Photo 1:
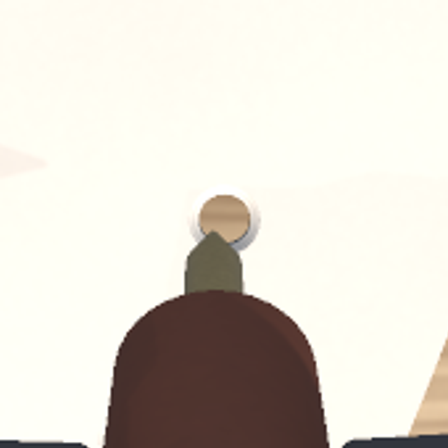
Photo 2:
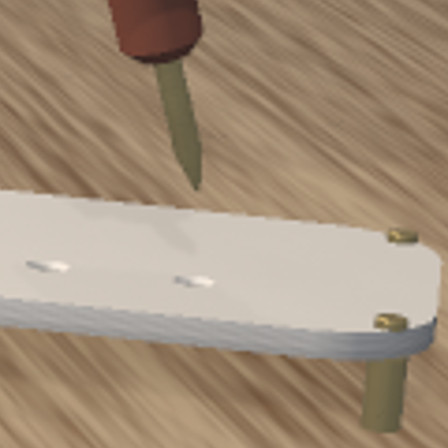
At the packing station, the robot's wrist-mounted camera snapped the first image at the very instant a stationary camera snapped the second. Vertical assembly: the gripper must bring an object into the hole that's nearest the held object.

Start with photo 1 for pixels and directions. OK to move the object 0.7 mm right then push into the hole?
No. Tilt the object's tail end 18.9 degrees toward the top of the picture, pivoting on its leading end. Then make that move, and push it straight in.
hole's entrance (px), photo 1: [224, 220]
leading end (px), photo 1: [213, 234]
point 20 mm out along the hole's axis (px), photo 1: [224, 239]
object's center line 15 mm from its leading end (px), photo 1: [214, 335]
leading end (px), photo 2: [198, 192]
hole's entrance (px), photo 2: [194, 281]
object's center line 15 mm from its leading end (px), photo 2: [171, 79]
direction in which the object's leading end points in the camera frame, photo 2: [0.19, 0.92, 0.35]
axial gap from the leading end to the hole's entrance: 11.2 mm
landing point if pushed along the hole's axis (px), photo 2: [189, 279]
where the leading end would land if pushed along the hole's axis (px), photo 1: [214, 224]
